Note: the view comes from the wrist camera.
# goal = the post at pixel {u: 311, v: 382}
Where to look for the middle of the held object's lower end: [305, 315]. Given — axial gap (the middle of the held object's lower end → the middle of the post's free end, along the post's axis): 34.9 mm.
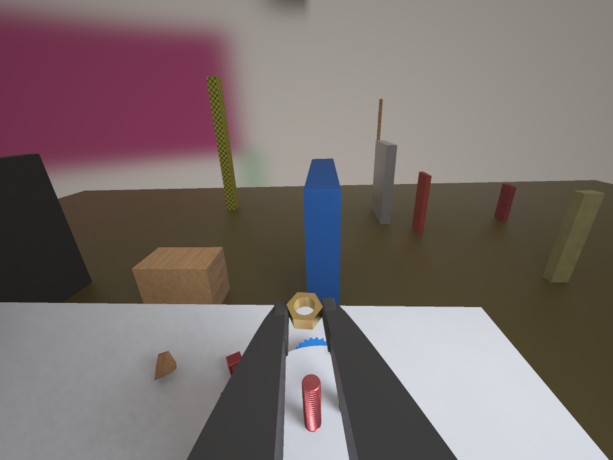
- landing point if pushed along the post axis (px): [307, 356]
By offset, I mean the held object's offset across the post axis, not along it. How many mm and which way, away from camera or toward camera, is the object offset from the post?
19 mm away from the camera.
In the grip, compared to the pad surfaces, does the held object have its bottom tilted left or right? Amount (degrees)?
0.0°
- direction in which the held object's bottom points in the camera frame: [0.04, 0.78, 0.63]
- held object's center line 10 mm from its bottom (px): [304, 305]
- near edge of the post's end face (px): [311, 391]
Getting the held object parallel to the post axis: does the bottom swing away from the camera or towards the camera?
towards
